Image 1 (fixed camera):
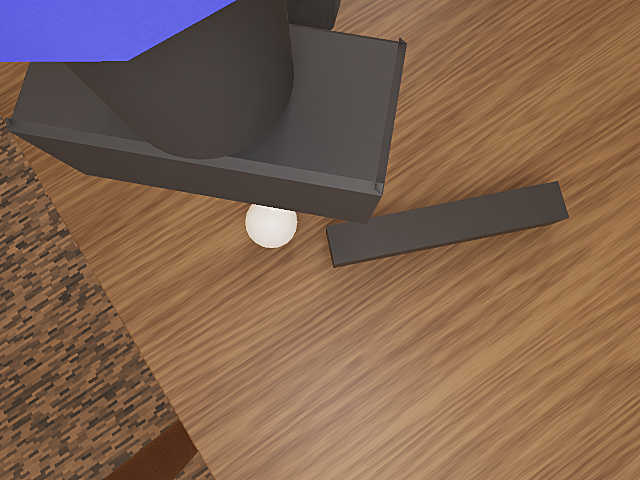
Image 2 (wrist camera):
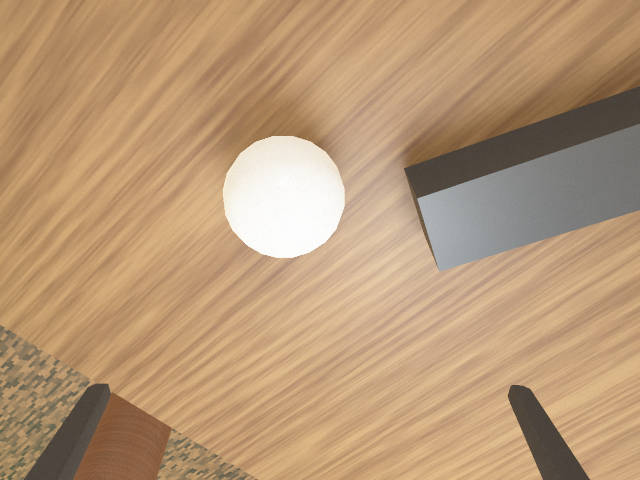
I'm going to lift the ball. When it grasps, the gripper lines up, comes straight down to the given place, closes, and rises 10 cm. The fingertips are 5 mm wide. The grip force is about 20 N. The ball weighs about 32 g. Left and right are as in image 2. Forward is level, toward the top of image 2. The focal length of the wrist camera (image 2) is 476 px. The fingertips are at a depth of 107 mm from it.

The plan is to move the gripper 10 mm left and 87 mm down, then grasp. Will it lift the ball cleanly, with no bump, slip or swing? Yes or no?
Yes

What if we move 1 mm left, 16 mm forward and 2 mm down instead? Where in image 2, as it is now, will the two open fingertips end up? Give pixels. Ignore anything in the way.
[90, 330] and [514, 333]
